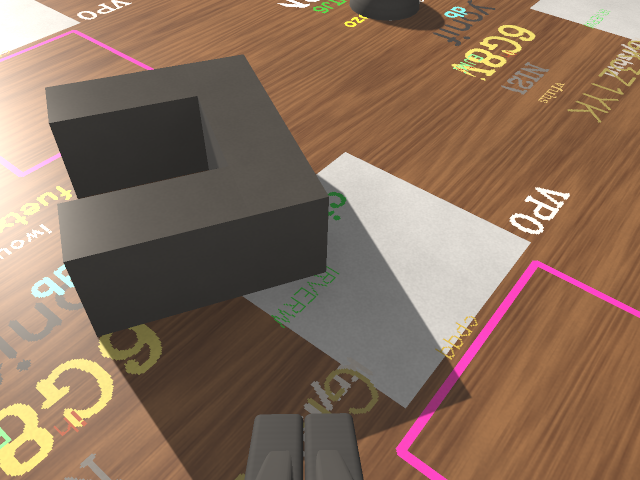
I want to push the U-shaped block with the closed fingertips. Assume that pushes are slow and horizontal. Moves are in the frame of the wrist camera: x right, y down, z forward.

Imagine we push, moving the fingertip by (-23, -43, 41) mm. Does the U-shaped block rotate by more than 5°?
No

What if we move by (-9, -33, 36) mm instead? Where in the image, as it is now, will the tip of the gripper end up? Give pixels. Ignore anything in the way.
(272, 259)
